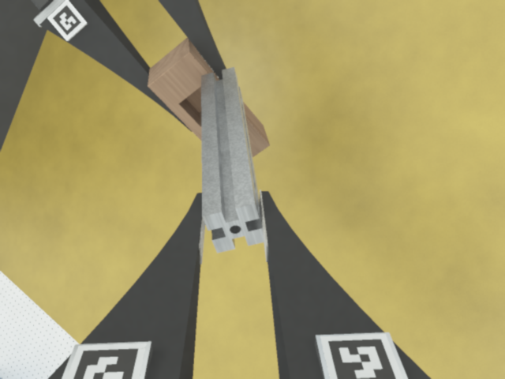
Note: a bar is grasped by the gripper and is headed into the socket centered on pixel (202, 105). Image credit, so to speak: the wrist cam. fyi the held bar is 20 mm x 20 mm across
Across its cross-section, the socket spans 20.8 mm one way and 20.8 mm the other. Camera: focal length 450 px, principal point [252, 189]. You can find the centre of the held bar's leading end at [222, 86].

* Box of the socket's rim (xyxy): [178, 83, 226, 126]
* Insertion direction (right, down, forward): [-0.14, -0.58, 0.80]
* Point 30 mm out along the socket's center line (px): [205, 128]
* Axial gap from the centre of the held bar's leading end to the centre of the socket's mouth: 4 mm
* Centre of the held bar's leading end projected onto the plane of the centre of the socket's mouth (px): [221, 84]
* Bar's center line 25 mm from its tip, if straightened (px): [226, 104]
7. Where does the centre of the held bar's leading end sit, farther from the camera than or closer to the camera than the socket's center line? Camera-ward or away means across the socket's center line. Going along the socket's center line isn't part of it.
Closer
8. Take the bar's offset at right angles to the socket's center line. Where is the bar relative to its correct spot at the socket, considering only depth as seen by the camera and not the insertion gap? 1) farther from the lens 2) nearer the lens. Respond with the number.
2
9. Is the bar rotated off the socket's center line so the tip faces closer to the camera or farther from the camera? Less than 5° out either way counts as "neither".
neither
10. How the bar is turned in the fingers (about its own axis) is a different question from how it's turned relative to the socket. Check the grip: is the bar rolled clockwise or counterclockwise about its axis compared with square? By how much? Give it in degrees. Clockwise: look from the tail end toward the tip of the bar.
13° counterclockwise
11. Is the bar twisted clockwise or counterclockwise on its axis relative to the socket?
Clockwise
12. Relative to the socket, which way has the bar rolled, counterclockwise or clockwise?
Clockwise
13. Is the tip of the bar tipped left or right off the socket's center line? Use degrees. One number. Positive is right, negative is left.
3
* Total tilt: 3°
